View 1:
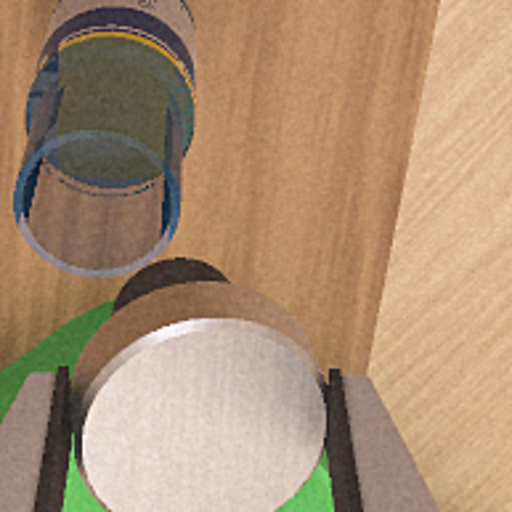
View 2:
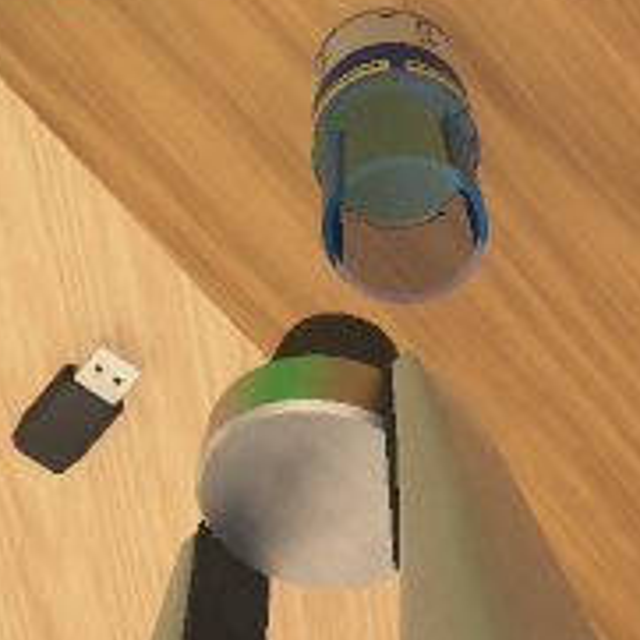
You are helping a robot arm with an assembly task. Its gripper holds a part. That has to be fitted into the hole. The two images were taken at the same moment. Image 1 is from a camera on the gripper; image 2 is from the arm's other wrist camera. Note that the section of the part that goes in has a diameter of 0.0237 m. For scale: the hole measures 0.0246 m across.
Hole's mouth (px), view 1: [96, 205]
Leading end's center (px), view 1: [175, 313]
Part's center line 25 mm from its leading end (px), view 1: [202, 425]
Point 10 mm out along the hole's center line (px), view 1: [91, 237]
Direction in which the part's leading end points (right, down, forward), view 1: [-0.15, -0.31, 0.94]
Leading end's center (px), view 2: [339, 362]
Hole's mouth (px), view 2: [405, 231]
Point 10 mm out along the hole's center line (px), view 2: [408, 261]
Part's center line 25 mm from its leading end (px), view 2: [320, 491]
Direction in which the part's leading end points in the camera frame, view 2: [0.12, -0.44, 0.89]
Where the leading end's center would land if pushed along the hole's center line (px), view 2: [337, 272]
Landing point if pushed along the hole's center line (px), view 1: [178, 219]
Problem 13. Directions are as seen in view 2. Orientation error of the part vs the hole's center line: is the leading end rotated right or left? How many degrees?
Right, 6 degrees
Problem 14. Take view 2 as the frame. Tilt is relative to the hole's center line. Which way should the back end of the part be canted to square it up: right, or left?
It should be canted right.
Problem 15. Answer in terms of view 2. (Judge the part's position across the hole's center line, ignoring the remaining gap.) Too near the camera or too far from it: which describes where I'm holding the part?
Too far from it.
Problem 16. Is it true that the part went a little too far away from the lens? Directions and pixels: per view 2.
Yes
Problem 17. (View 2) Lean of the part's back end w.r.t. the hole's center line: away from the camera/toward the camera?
Away
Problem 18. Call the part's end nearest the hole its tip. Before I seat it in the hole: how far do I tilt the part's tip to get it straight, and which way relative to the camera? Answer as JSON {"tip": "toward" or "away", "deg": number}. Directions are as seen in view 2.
{"tip": "away", "deg": 7}
